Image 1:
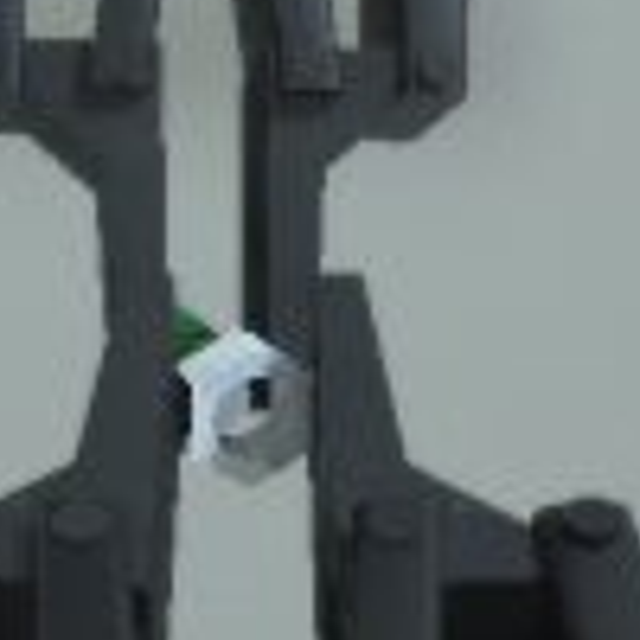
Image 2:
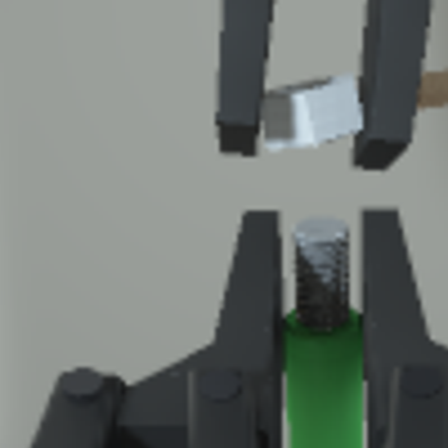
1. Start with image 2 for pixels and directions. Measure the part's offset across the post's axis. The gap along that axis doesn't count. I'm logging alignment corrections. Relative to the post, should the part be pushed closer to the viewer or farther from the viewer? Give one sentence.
It should be pushed farther from the viewer.
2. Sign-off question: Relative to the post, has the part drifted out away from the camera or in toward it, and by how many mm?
In toward the camera, 2 mm
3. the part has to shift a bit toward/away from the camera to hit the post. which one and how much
away, 2 mm
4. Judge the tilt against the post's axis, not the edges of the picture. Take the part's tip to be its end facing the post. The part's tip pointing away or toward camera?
toward
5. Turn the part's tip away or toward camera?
away
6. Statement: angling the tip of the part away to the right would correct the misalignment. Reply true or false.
false
